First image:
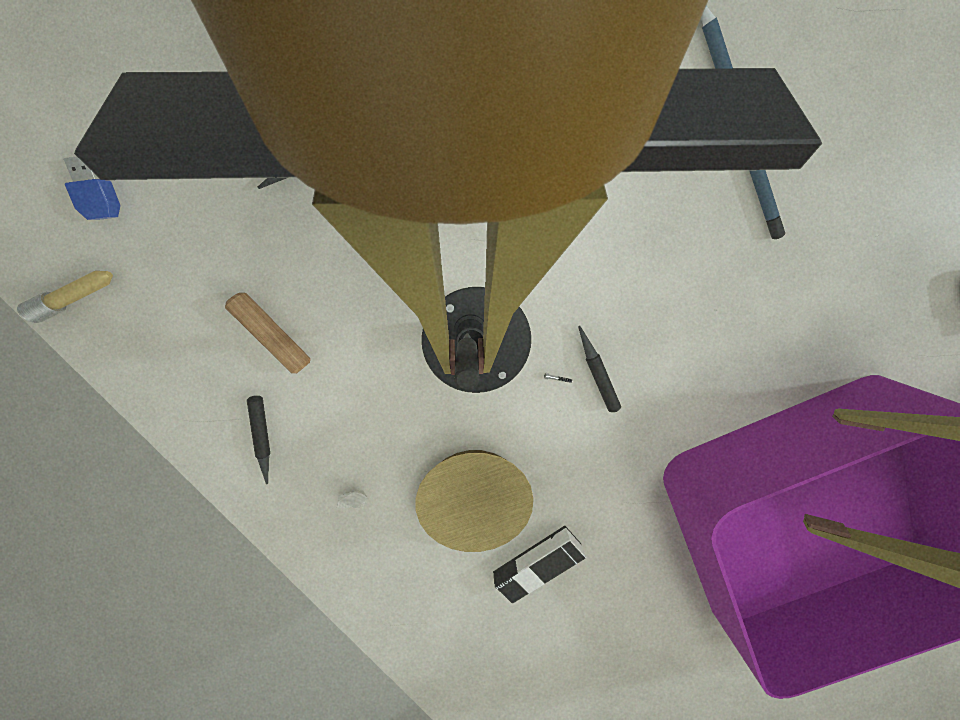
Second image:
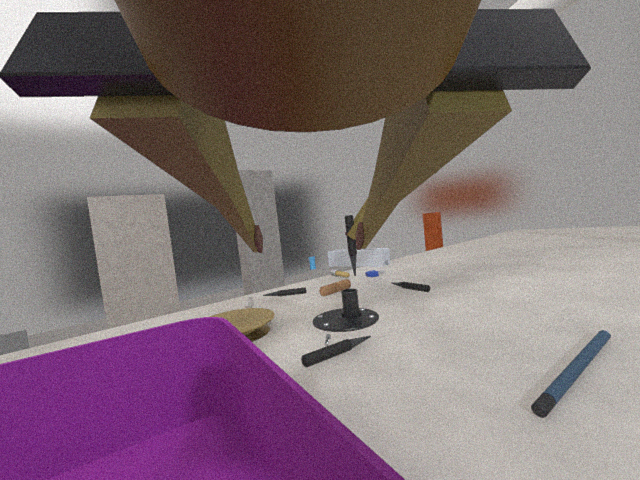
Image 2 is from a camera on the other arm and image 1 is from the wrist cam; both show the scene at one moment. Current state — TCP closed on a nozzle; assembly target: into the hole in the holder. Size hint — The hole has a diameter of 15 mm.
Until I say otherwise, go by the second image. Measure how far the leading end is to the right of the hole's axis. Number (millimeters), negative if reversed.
8.0
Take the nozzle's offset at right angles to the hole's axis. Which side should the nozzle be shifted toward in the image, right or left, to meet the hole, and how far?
Left, 8.0 mm
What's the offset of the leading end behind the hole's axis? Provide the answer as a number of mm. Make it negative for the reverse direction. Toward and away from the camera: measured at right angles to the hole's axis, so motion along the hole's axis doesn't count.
4.0
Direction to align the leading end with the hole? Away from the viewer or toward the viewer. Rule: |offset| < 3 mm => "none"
toward
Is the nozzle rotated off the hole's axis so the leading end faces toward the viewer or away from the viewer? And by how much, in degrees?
toward, 1°
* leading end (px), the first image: (467, 334)
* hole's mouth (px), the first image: (471, 342)
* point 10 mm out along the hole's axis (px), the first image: (471, 347)
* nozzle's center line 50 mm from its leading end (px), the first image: (466, 365)
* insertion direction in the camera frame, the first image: [-0.04, -0.32, 0.95]
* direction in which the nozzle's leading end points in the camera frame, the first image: [-0.03, -0.31, 0.95]
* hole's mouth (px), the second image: (349, 290)
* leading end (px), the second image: (355, 275)
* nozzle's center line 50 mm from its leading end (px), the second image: (350, 230)
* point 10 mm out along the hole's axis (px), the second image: (348, 281)
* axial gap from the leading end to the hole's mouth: 14.4 mm
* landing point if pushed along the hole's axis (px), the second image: (356, 288)
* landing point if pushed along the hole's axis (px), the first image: (466, 328)
